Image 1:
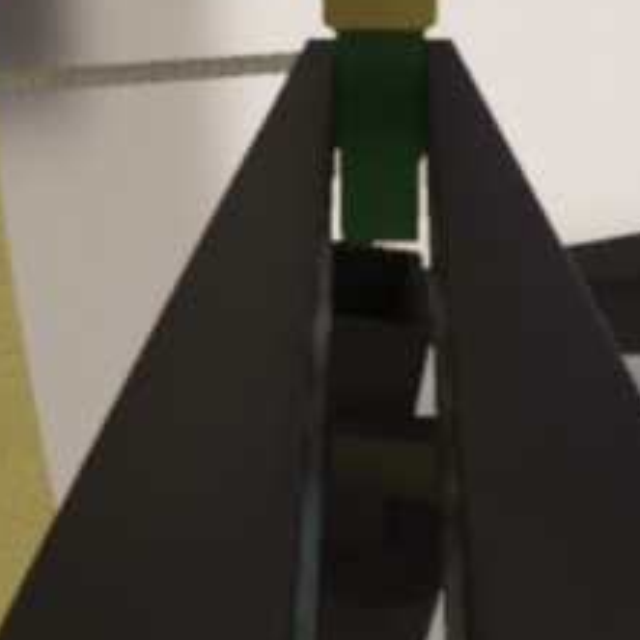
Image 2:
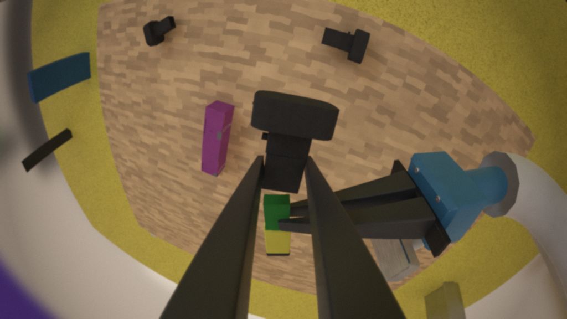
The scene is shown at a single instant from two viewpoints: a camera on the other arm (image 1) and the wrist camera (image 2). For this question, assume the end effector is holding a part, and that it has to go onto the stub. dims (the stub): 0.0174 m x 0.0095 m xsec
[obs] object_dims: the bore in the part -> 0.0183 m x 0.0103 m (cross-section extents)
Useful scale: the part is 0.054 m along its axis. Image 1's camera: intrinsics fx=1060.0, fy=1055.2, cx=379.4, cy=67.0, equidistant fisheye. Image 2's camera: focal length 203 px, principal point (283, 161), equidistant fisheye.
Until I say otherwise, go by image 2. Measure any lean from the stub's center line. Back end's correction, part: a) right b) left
b
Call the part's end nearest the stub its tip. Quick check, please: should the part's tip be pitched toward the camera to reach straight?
No
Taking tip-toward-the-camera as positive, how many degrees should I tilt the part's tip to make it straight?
-9 degrees
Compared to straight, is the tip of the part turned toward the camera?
Yes
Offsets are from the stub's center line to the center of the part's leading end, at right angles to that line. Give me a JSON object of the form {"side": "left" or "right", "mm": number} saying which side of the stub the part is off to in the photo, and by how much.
{"side": "right", "mm": 2}
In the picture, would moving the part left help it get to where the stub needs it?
Yes
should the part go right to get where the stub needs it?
no
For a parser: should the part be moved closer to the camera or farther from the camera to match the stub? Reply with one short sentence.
It should be moved closer to the camera.
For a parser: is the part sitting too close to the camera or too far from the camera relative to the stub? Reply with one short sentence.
It is too far from the camera.
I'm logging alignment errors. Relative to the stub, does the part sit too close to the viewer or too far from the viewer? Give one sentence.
It sits too far from the viewer.
